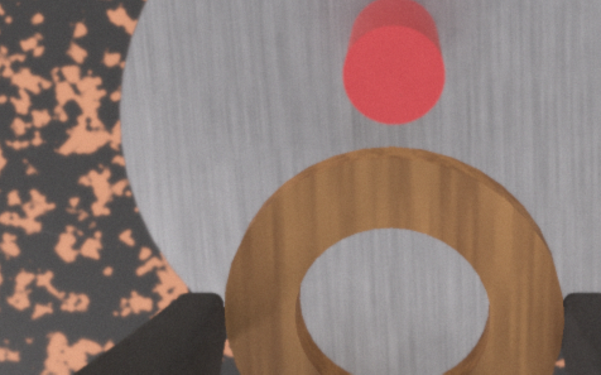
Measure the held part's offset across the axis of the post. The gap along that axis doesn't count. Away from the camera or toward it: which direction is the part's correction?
Toward the camera.
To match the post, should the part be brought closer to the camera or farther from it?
Closer
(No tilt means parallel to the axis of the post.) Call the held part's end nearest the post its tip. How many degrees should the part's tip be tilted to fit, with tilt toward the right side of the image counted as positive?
-2.6°
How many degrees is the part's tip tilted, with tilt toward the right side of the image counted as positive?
2.6°
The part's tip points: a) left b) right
b
